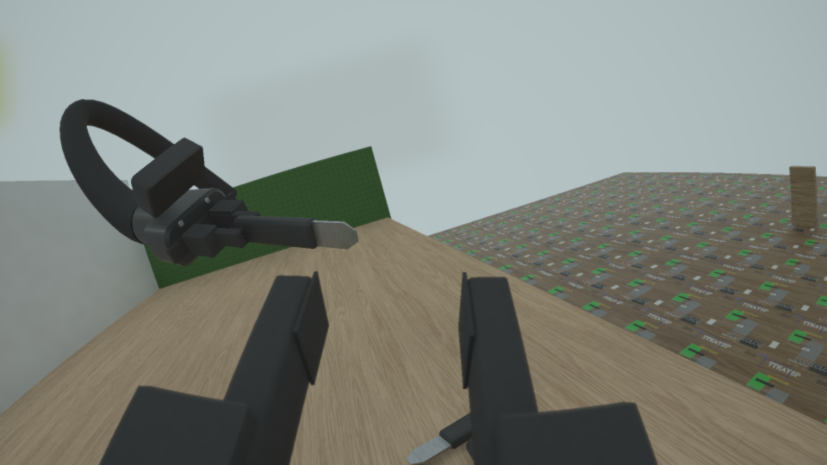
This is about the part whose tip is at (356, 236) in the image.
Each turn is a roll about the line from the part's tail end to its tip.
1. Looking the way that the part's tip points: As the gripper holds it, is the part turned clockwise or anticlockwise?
Anticlockwise
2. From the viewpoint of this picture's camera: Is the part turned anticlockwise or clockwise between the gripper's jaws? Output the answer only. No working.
Clockwise
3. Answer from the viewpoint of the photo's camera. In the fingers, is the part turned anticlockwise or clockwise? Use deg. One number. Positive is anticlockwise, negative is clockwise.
-15
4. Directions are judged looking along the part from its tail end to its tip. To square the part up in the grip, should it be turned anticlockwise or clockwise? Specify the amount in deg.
Clockwise, 15°
